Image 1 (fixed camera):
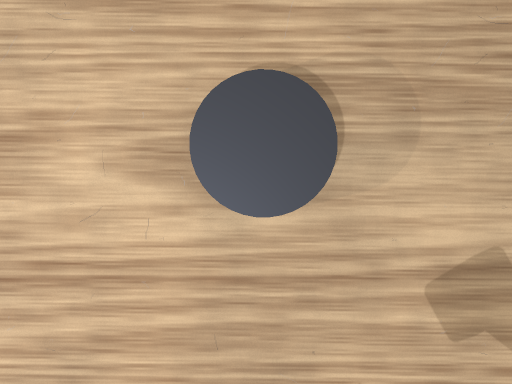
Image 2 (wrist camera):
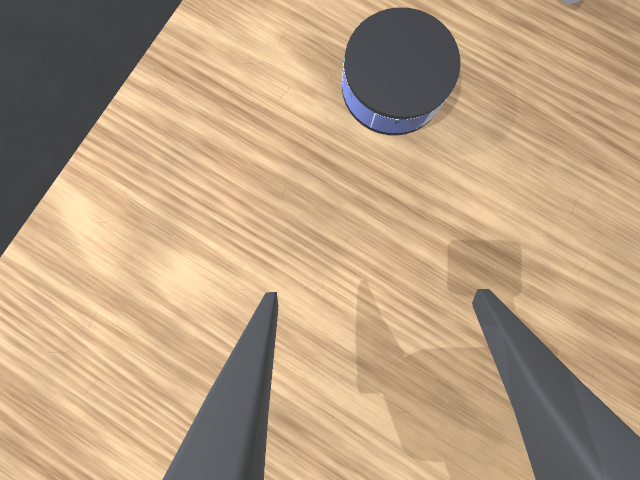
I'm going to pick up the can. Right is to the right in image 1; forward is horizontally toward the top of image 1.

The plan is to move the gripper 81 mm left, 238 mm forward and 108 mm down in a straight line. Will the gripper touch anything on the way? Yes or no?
No
